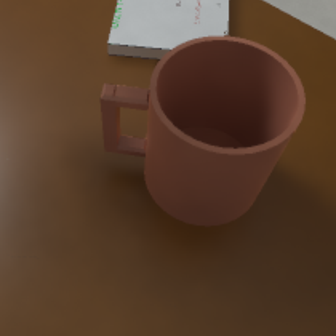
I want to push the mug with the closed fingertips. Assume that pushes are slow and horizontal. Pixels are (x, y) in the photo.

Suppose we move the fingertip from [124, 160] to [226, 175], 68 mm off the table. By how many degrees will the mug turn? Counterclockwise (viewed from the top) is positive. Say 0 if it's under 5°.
24

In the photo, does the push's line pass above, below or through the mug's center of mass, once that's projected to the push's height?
Below it

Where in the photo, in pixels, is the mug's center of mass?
[200, 141]
